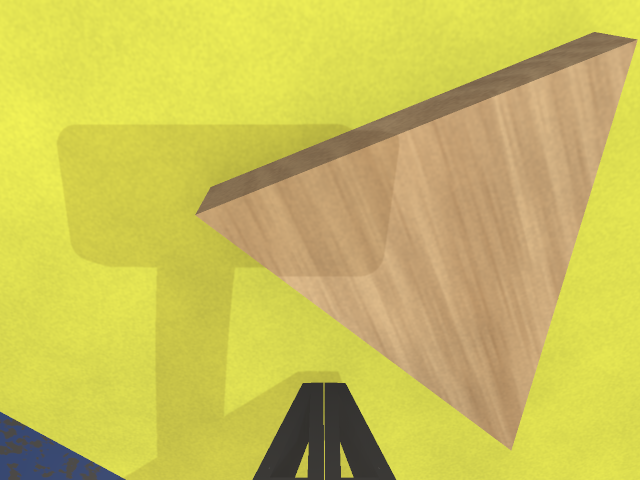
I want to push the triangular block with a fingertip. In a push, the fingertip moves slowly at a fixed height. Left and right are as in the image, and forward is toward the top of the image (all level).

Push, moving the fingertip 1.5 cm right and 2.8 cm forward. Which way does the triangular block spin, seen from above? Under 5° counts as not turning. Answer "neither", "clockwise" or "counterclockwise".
neither

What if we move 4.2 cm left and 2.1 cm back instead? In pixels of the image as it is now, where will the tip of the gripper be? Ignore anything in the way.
(137, 473)

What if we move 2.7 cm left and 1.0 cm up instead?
(178, 440)
